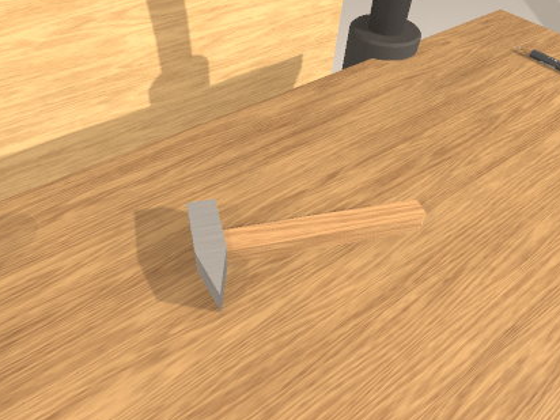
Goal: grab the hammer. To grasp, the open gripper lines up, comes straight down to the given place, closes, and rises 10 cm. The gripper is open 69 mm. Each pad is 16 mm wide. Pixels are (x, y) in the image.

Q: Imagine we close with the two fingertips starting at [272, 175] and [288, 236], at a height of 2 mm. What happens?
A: A finger hits the hammer on the way in.
